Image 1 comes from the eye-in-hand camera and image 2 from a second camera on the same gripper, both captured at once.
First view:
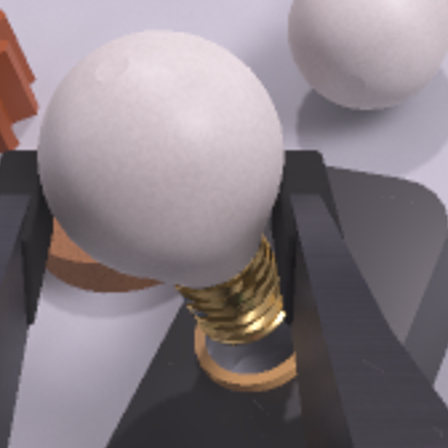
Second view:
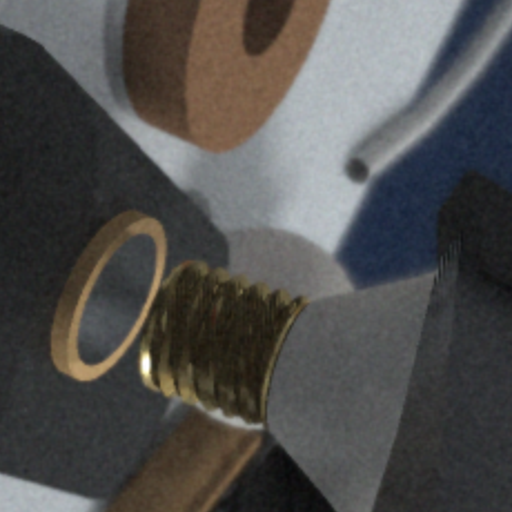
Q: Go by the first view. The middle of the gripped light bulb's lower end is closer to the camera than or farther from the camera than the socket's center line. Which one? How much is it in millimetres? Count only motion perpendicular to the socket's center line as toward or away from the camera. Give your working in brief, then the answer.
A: The first view: leading end at [245, 306], socket at [254, 331]
The second view: leading end at [170, 324], socket at [118, 300]
Let g be the gap along the axis, d the offset away from the first view's camera, and s the offset to the right in the first view
s ≈ 0.0 mm
In the first view it looks 4.5 mm out along the axis: 0.61 g + 0.79 d = 4.5
In the second view it looks 6.8 mm out along the axis: 0.93 g + 0.31 d + 0.22 s = 6.8
Solving: g = 7.3 mm, d = 0.1 mm
=> 0.1 mm farther
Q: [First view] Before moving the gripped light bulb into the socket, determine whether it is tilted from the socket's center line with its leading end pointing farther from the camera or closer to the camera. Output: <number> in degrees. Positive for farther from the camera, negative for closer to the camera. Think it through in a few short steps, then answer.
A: If it were straight, the gripped light bulb would be seen about 39° from end-on
It's seen about 41° from end-on
Its tail end leans 41 - 39 = 2° farther from the camera, so its leading end points closer to the camera
=> -2
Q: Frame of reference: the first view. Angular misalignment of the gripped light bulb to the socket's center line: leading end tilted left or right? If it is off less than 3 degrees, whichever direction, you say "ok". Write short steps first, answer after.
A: Leading end at [245, 306]
50 mm back along its center line: [129, 99]
If it were straight, that would be at [167, 90]
The difference has a component of 39.3 px left
At about 7.22 px/mm, that's 39.3 / 7.22 = 5.4 mm
Its tail end leans asin(5.4 / 50) = 6° that way, so its leading end points right
=> right
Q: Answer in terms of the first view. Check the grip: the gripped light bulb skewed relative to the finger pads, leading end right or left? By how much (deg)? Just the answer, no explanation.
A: 21 degrees right
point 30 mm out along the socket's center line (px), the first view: [213, 219]
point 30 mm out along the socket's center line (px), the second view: [337, 403]
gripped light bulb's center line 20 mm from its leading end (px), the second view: [322, 375]
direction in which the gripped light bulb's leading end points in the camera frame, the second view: [-0.93, -0.31, 0.22]
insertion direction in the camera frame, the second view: [-0.89, -0.41, 0.18]
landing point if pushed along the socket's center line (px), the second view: [118, 299]
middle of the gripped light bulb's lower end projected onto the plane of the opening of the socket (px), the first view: [254, 331]
